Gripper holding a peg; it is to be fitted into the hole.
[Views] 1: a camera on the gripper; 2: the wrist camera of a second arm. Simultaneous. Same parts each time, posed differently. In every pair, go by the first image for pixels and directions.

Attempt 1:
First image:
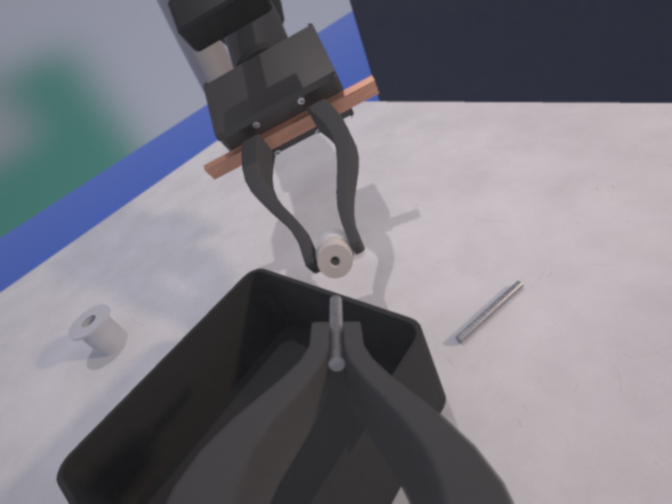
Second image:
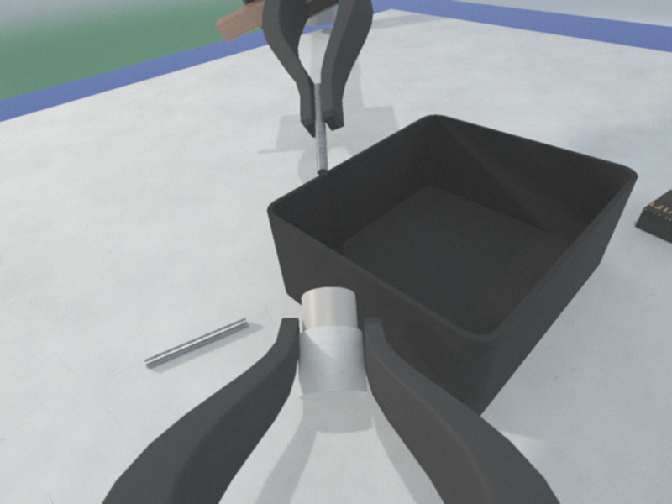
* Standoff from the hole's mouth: 55.5 mm

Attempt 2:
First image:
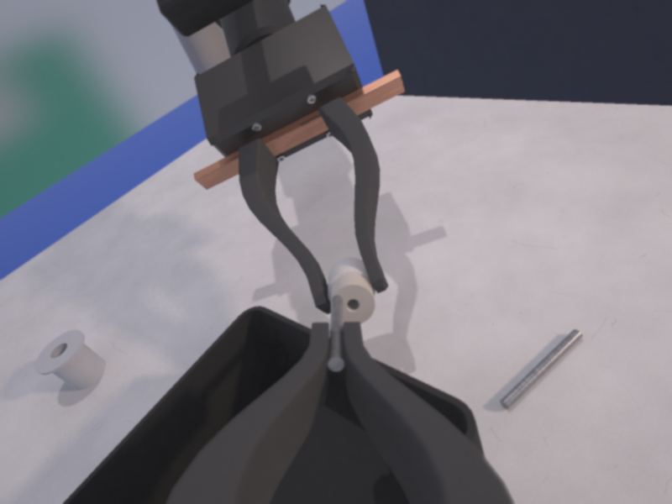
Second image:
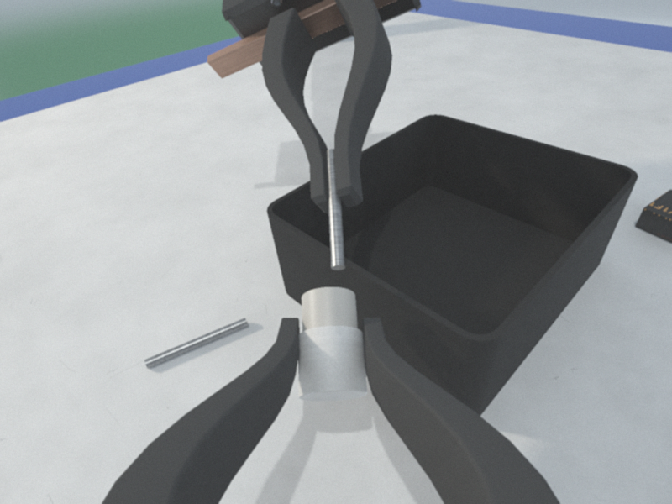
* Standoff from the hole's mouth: 7.7 mm
